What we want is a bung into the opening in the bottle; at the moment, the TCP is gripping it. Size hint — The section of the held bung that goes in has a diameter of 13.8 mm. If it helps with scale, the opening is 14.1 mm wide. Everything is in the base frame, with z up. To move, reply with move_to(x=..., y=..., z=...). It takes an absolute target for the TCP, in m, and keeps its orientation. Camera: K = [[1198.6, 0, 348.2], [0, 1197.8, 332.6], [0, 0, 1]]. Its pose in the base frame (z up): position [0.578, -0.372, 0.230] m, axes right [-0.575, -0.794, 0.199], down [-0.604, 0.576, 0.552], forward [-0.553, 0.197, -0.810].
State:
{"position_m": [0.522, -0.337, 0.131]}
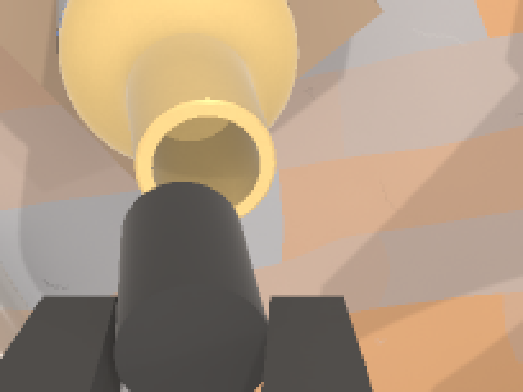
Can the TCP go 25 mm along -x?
move_to(x=0.497, y=-0.337, z=0.131)
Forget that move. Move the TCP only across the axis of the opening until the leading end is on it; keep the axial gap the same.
move_to(x=0.515, y=-0.338, z=0.131)
